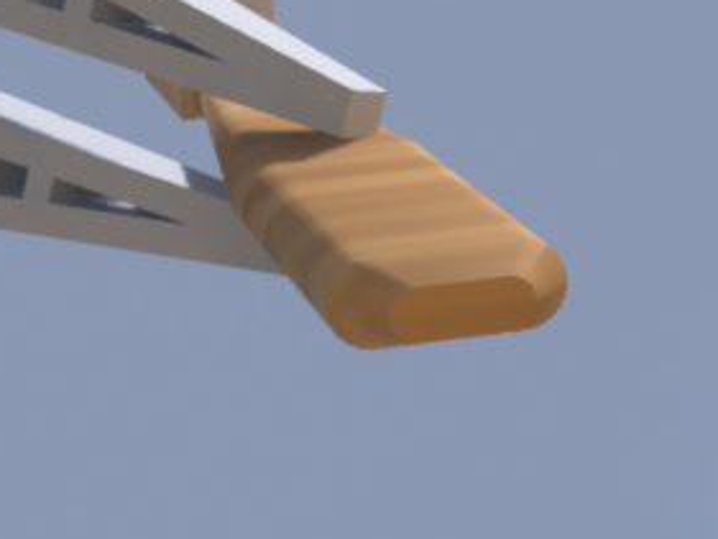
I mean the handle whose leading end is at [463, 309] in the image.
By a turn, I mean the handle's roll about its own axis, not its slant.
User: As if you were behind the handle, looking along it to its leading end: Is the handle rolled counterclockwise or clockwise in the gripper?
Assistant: clockwise
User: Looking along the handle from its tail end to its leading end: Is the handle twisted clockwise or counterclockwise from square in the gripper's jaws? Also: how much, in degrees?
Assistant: clockwise, 18 degrees
